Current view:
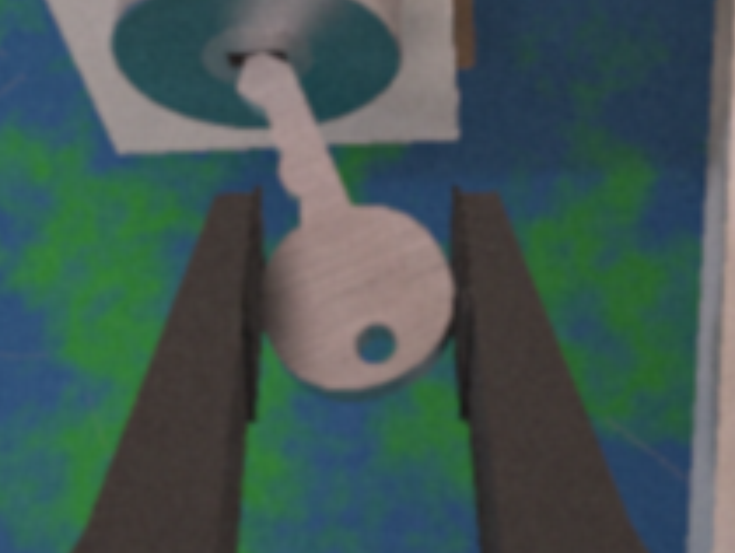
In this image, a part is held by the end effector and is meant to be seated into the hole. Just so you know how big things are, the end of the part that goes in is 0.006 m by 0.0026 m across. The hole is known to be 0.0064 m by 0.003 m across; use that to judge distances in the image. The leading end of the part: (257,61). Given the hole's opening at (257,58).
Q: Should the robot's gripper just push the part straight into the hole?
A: Not yet. Swing the part's rear end 21° left and 5° away from the camera, pivoting on its leading end. Turn it 3° clockwise, as seen from its rear end. Then guide it straight in.
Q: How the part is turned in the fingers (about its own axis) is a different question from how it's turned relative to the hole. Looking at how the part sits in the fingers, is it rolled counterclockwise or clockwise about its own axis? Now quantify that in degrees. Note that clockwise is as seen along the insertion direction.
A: 9° counterclockwise
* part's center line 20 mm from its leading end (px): (319,211)
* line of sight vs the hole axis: 57°
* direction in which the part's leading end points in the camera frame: [-0.36, -0.74, 0.57]
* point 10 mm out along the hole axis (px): (253,138)
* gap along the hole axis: 0 mm
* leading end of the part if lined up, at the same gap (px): (257,62)
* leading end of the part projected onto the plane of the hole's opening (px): (257,57)
